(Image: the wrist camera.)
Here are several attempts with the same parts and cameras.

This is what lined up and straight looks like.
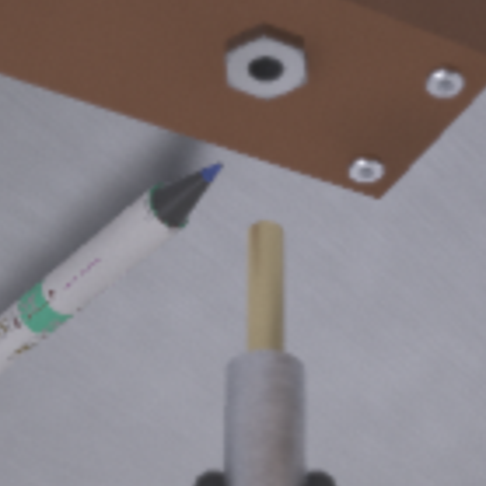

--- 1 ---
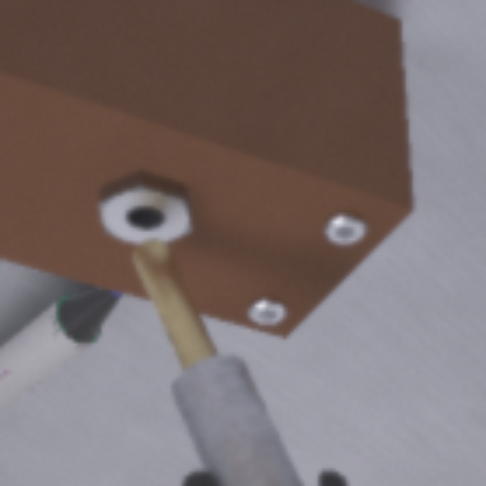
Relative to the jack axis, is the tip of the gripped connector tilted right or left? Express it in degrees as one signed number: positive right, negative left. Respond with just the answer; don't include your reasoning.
-22
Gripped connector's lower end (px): (148,247)
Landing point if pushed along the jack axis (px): (148,234)
